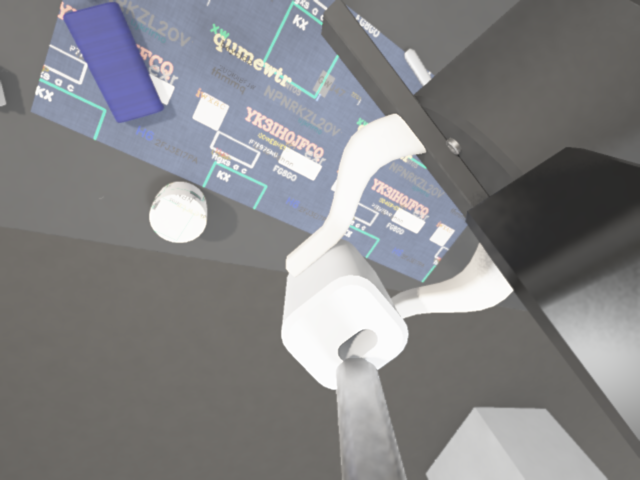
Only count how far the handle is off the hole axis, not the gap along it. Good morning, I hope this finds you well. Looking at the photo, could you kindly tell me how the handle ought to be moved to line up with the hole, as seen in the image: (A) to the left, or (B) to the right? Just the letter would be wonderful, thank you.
B

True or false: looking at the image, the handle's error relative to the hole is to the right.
False

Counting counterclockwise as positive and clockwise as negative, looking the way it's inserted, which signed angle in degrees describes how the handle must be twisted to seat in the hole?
37.6°

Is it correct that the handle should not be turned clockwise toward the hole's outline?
Yes

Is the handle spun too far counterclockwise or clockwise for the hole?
Clockwise

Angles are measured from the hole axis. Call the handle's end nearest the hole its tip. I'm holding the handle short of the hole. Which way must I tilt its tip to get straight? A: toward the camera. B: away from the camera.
A

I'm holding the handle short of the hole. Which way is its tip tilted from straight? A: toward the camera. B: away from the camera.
B

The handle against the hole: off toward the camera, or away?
away

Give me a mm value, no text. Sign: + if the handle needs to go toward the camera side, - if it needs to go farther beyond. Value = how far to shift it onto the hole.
5

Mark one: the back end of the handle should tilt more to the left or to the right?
right

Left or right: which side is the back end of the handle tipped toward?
Left
